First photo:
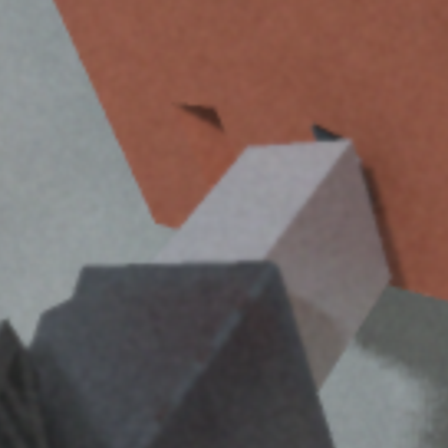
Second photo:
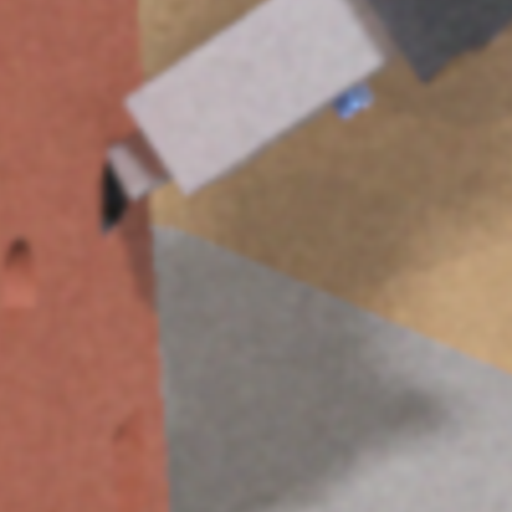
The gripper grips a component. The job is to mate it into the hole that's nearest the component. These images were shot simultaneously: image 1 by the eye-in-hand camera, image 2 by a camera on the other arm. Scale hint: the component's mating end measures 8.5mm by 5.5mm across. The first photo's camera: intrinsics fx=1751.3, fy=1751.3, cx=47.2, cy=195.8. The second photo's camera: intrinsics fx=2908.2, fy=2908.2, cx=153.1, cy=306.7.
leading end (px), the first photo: [341, 182]

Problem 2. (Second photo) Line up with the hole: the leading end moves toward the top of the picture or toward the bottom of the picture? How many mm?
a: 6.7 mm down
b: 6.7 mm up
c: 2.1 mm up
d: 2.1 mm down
d

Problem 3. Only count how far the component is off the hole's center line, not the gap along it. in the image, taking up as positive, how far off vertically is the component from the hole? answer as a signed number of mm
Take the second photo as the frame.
+2.1 mm
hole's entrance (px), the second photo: [112, 193]
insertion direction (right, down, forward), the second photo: [-0.96, -0.03, 0.26]

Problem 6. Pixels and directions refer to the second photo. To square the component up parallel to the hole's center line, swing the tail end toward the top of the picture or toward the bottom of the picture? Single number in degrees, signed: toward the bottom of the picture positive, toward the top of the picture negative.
33

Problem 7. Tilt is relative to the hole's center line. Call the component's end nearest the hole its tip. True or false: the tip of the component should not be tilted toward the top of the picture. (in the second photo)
False
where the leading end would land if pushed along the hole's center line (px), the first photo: [356, 172]
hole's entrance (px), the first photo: [344, 169]

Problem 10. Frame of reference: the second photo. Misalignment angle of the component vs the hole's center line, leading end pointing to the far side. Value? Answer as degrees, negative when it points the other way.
7

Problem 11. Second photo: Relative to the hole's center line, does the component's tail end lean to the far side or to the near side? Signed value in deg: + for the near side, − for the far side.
7

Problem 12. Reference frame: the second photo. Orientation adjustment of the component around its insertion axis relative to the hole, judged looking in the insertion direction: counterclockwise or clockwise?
counterclockwise
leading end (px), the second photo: [130, 171]
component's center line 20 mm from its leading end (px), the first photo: [261, 291]
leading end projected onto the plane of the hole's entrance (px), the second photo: [111, 171]
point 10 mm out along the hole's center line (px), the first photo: [262, 218]
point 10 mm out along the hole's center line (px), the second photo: [211, 195]

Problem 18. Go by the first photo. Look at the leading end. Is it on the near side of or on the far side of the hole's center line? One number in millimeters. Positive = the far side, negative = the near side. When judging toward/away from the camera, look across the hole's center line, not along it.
-2.0

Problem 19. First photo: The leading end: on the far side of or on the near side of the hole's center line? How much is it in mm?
2.0 mm to the near side
